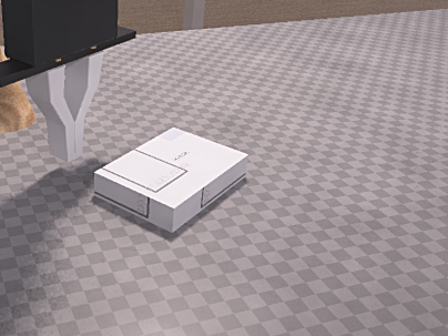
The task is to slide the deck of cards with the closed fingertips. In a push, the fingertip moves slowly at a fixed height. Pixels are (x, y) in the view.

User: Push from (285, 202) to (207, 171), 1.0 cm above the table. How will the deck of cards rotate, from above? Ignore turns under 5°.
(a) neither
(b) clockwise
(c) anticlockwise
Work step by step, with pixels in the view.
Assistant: In the view, it goes mostly left.
The center of mass is at (172, 174).
The push's line passes above the center of mass.
Pushing left, above the center of mass, turns it counterclockwise.
Answer: c
